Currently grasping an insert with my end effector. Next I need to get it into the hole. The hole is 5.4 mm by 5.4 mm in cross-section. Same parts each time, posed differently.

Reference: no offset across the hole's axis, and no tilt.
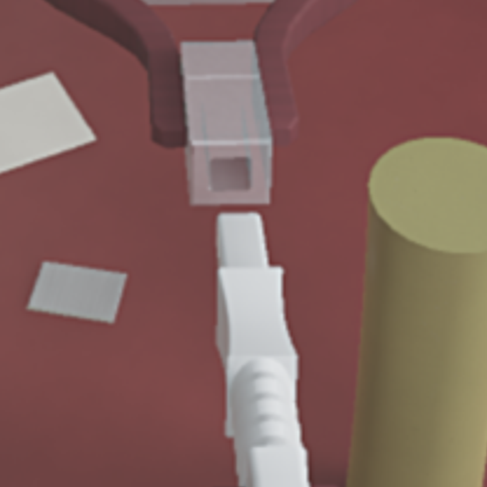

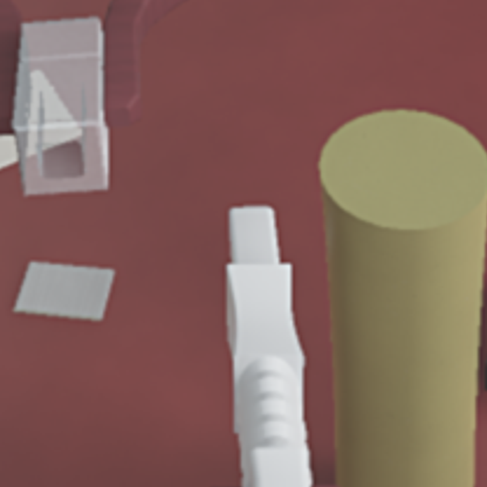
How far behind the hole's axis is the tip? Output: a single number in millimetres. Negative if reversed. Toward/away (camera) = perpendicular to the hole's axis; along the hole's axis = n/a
9.4
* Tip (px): (250, 223)
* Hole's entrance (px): (60, 160)

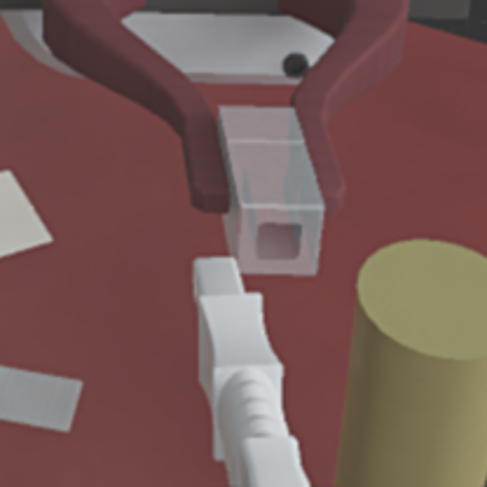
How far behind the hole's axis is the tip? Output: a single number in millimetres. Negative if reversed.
2.8
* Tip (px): (214, 275)
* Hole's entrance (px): (278, 241)

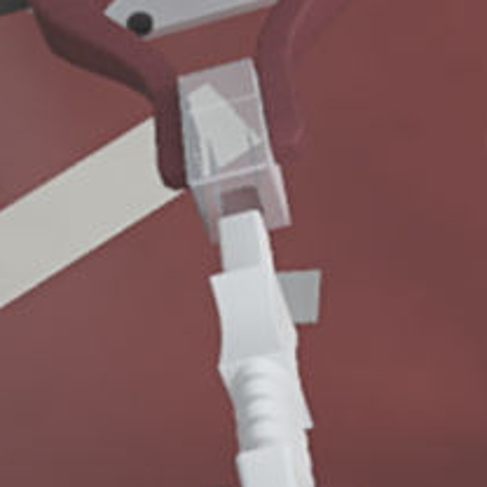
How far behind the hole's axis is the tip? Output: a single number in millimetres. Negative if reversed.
0.0
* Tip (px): (242, 229)
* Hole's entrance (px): (239, 206)

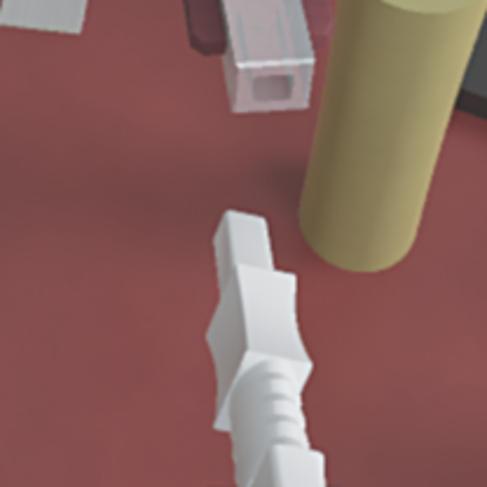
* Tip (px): (239, 229)
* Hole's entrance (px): (272, 88)
